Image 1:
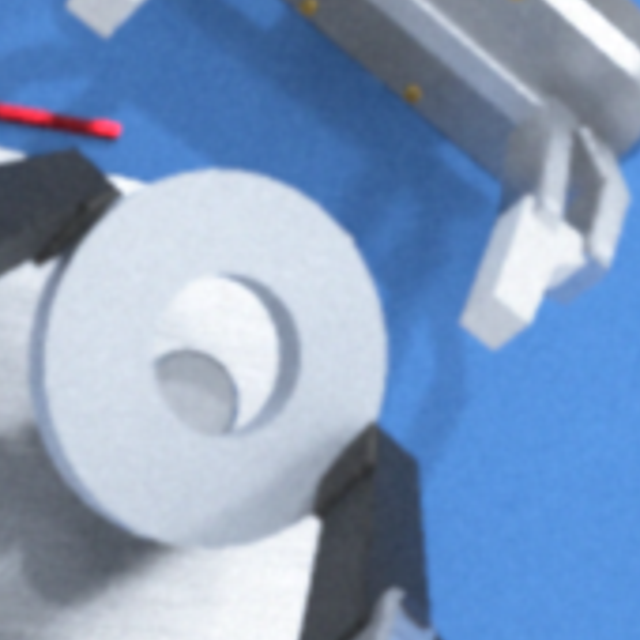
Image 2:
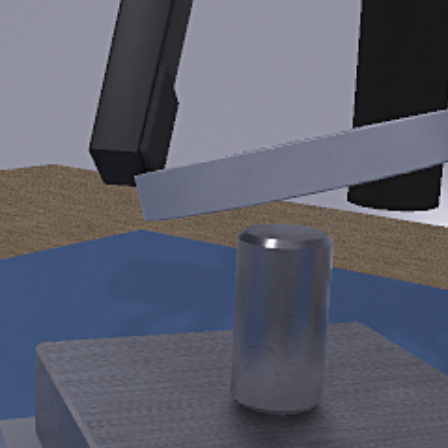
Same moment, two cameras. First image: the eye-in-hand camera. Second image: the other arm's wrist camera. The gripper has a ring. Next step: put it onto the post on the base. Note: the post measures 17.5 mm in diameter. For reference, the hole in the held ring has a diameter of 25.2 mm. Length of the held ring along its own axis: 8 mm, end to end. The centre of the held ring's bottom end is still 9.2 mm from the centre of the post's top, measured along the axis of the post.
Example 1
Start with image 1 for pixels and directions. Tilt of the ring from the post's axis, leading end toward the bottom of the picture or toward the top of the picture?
up
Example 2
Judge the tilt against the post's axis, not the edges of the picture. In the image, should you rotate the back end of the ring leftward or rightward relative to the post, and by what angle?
Leftward, 10°
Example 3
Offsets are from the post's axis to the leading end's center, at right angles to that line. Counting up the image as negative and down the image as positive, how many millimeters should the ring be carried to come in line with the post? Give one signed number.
+5 mm
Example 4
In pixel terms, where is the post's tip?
[190, 399]
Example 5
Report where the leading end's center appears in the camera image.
[207, 356]
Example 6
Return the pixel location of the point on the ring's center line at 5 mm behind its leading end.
[221, 355]
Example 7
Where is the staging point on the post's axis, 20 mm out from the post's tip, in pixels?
[228, 370]
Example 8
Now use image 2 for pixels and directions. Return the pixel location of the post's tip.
[285, 231]
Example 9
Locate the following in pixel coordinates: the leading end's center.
[303, 185]
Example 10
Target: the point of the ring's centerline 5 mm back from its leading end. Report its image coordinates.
[297, 157]
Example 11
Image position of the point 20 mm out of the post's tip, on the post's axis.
[292, 121]
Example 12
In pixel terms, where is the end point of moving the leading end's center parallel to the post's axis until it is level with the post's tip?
[300, 237]
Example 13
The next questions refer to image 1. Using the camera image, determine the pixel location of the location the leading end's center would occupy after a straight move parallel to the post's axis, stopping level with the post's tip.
[191, 370]
